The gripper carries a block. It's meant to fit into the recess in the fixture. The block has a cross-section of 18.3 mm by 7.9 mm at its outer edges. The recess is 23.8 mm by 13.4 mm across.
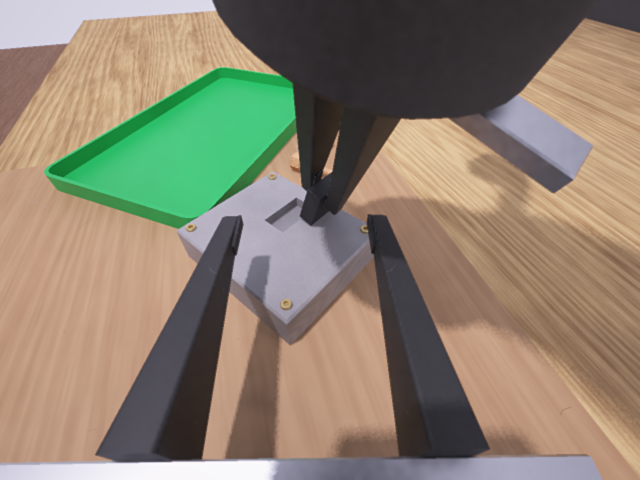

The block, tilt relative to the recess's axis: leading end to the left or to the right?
Left
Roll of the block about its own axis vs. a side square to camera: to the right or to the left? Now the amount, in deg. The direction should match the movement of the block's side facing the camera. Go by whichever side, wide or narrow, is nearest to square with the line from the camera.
Left, 25.3 deg
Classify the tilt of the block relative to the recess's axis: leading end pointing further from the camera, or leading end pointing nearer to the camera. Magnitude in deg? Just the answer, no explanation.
Further, 12.8 deg
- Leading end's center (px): [316, 211]
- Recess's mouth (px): [290, 214]
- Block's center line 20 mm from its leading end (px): [326, 187]
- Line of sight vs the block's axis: 37.2 deg
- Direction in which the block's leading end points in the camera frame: [-0.22, 0.50, 0.84]
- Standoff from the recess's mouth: 0.14 cm
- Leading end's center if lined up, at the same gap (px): [289, 212]
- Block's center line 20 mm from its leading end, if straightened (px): [316, 180]
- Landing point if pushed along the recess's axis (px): [316, 213]
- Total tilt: 17.3 deg
